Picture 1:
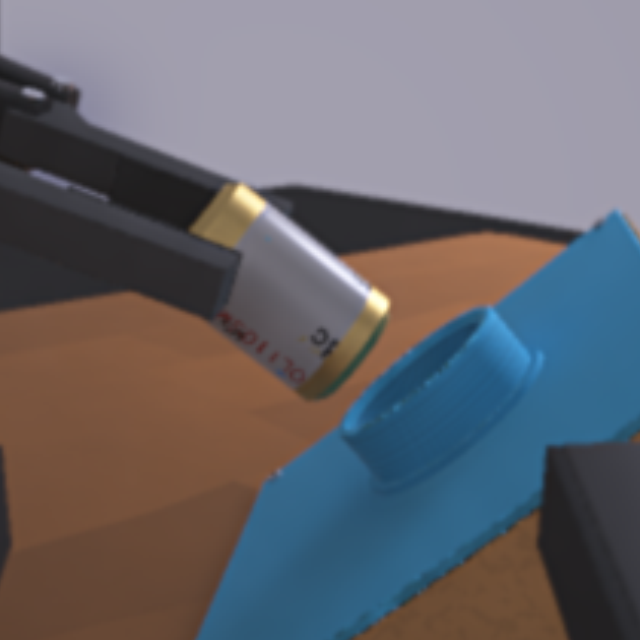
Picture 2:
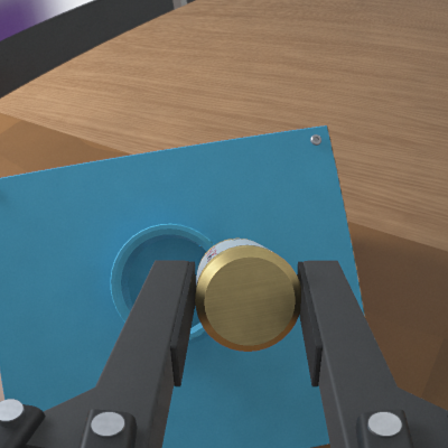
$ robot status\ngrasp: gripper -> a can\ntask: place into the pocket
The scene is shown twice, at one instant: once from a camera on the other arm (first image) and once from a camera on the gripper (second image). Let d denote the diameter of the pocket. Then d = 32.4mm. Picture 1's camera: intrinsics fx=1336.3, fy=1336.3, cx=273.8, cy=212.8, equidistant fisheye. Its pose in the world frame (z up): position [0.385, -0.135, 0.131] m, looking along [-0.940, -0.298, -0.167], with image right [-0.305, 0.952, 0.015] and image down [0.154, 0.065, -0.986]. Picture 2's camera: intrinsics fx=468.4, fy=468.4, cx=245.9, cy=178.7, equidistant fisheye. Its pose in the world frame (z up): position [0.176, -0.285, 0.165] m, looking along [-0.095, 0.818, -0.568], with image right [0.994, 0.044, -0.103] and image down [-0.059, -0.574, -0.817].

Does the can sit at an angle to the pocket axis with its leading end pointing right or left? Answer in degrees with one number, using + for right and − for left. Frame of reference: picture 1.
11

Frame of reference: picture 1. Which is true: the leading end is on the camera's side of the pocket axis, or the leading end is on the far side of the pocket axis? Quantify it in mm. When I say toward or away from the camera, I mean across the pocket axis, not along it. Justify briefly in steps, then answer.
Leading end at (355, 356), pocket at (412, 369)
Gap along the axis ≈ 12.7 mm
Pushed straight in, it lands at (399, 409)
Its miss has a component of 21.9 px towards the camera
Scale that way ≈ 1.02 px/mm
Offset = 21.9 / 1.02 = 21.5 mm
Answer: 21.5 mm to the camera's side
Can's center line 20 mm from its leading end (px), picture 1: (268, 288)
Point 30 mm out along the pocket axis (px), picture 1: (315, 253)
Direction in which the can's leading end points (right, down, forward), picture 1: [0.78, 0.62, 0.05]
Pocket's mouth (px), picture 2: (168, 283)
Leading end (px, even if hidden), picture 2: (237, 277)
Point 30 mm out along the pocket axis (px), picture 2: (149, 280)
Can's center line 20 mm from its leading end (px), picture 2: (243, 288)
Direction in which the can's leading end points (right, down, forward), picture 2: [-0.09, 0.07, 0.99]
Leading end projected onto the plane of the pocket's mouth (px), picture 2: (237, 279)
